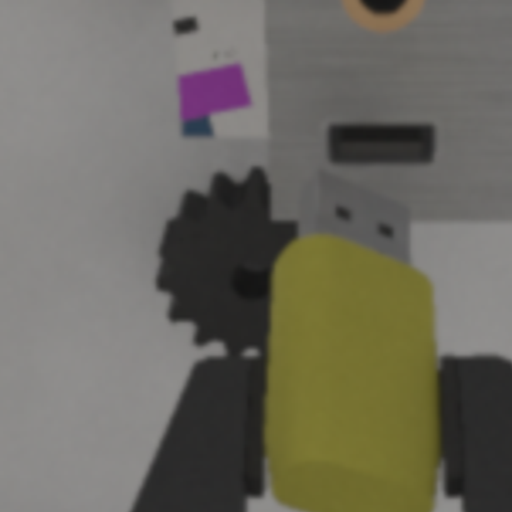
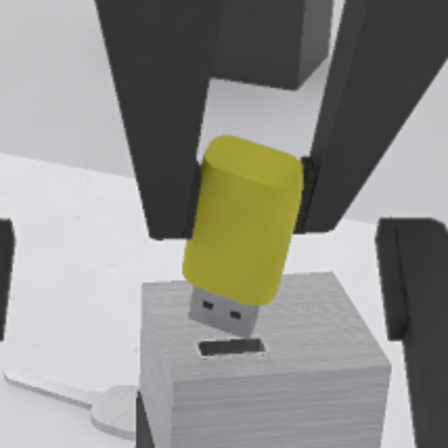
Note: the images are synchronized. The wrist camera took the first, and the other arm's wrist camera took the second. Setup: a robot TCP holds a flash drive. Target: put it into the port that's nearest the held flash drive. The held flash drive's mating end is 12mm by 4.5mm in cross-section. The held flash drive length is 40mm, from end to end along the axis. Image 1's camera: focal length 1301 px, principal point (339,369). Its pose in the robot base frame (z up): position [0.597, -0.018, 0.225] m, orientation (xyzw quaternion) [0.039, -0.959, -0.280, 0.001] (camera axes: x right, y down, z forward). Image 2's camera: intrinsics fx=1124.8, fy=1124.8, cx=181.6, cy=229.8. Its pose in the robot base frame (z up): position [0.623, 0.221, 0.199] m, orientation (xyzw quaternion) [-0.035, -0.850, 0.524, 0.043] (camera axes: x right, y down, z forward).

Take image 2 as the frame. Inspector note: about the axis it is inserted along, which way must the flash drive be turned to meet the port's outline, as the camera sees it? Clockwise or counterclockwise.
counterclockwise

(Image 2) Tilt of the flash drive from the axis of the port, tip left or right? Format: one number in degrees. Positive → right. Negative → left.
-5

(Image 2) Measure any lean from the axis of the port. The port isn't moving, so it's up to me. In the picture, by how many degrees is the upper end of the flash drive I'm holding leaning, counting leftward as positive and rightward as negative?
-5°

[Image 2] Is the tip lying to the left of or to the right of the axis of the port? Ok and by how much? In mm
Left, 2 mm

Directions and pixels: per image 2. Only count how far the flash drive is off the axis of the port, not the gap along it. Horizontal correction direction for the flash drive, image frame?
right

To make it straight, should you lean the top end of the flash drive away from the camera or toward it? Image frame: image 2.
away

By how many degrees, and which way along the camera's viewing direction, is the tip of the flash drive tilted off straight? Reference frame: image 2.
19° away from the camera

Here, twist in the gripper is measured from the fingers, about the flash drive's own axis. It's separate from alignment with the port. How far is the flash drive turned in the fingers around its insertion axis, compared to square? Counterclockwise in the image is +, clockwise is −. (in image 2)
-30°

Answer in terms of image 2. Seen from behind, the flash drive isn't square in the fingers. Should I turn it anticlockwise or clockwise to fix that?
anticlockwise

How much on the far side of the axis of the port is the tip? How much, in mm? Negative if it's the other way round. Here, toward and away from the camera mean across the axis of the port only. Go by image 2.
-4

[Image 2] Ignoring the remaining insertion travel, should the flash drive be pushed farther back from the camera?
Yes.
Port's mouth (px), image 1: (381,143)
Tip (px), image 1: (354,198)
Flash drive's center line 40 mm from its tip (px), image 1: (353,499)
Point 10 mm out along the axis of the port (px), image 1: (382,179)
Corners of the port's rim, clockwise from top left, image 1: (327,123), (435,123), (434,163), (328,163)
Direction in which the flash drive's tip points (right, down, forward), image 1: [0.01, -0.79, 0.62]
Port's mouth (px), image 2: (231,347)
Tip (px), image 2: (221,321)
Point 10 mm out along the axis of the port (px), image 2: (234,301)
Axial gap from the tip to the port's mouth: 8 mm
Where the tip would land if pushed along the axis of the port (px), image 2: (219,357)
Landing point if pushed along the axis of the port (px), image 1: (355,169)

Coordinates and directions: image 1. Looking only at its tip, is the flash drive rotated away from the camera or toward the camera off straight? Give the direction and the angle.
Toward the camera, 19°
